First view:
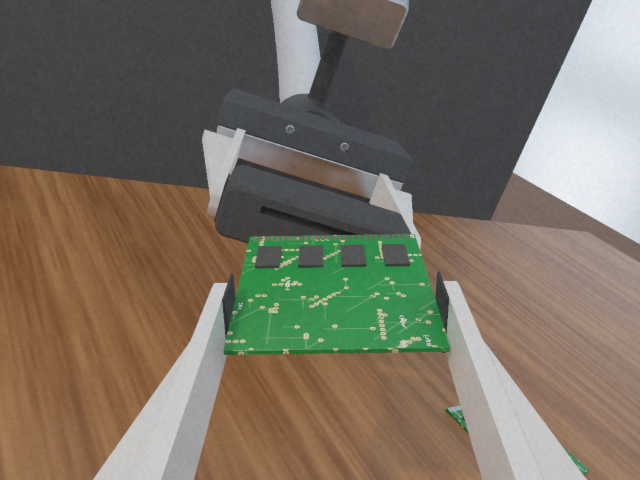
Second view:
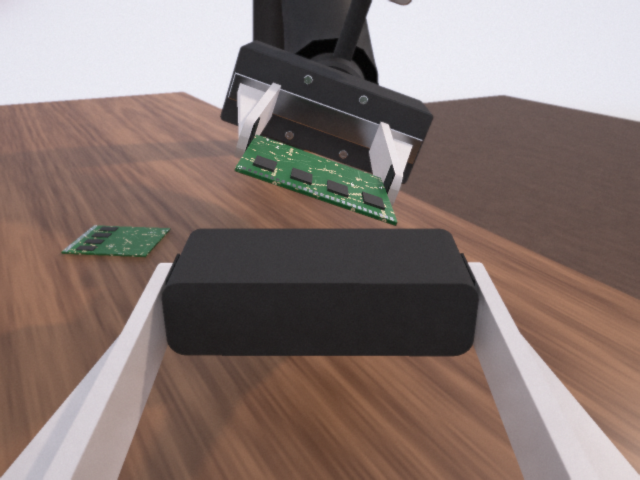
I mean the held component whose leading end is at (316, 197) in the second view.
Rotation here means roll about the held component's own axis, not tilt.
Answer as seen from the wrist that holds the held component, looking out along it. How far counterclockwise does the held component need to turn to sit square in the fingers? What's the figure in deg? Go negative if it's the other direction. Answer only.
0
